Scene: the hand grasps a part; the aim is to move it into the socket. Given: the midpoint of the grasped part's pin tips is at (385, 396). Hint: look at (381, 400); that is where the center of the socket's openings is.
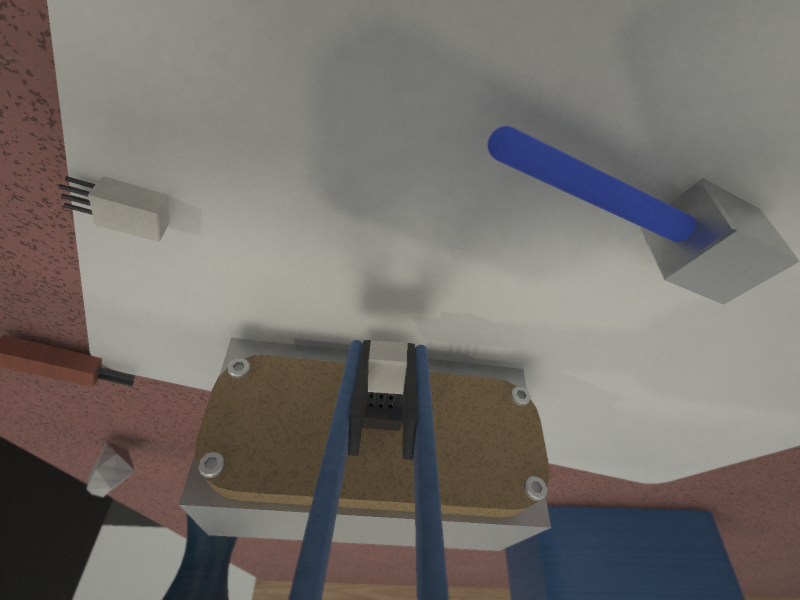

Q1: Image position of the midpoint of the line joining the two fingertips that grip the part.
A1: (388, 358)
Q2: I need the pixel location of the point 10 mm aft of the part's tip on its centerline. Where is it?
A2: (386, 373)
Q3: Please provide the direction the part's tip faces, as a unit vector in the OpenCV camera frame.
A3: [-0.07, 0.72, 0.69]
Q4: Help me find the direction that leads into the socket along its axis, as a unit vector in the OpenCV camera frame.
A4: [-0.17, 0.61, 0.78]
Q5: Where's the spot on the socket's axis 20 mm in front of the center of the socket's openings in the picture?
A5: (393, 363)
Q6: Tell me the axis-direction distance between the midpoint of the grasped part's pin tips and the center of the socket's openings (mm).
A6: 3
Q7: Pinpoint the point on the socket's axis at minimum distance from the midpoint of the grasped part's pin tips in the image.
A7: (382, 396)
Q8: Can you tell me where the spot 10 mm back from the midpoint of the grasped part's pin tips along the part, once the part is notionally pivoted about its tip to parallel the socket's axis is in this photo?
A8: (390, 378)
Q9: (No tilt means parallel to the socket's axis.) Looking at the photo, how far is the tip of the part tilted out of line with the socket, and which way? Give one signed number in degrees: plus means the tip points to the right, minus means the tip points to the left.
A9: 7.7°
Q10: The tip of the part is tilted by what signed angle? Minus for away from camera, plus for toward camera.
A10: +6.2°
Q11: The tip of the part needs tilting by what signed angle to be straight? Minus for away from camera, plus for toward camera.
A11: -6.2°
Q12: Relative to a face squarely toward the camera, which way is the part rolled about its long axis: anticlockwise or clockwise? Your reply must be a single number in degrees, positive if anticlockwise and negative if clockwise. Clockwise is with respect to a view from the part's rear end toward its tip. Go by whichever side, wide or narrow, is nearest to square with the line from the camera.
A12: 0.0
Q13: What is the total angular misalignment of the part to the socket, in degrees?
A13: 9.9
